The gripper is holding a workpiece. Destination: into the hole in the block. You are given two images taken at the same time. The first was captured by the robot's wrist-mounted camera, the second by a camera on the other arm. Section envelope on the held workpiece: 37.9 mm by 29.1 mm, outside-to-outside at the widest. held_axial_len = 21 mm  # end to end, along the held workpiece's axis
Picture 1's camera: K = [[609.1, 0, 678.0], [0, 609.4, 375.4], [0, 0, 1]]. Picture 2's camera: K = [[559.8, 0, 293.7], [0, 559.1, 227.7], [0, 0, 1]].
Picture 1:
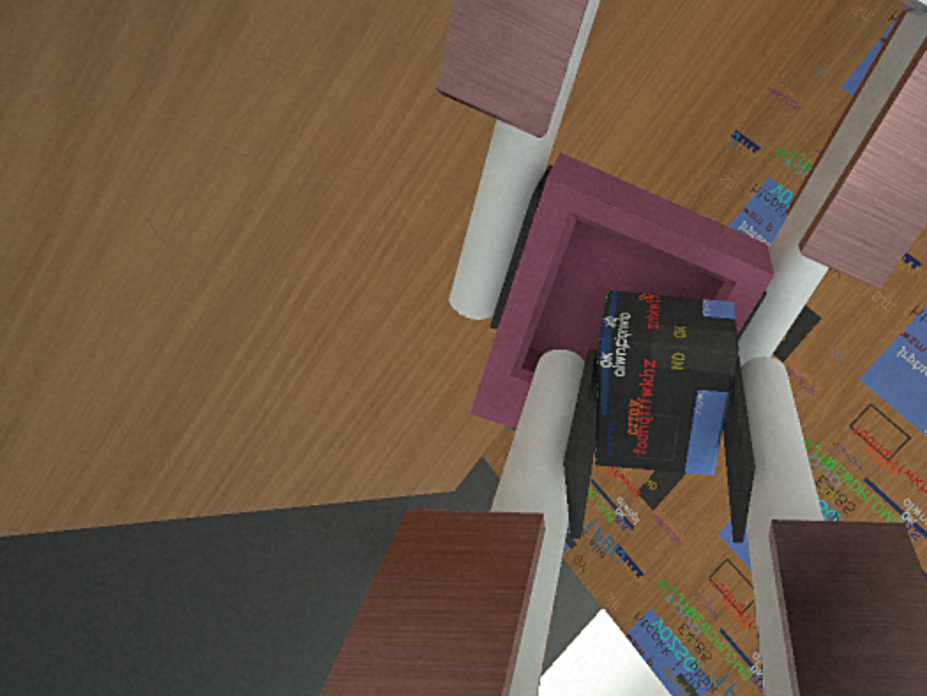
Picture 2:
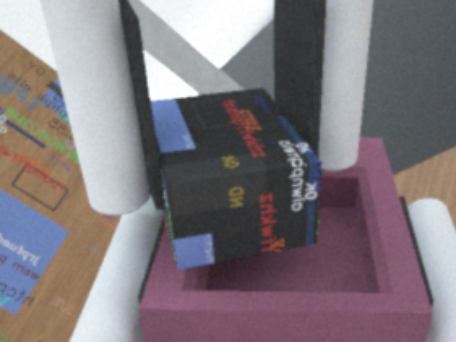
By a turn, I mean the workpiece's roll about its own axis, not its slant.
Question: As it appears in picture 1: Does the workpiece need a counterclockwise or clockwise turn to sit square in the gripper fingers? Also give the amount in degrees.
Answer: 3° counterclockwise

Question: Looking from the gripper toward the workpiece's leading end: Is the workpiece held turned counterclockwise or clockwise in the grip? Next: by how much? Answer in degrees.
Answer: 3° clockwise

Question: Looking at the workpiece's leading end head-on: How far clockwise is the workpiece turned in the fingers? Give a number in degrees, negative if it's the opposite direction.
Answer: -3

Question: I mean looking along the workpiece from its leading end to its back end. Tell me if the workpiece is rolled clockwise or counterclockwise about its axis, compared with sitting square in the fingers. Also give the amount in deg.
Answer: 3° counterclockwise
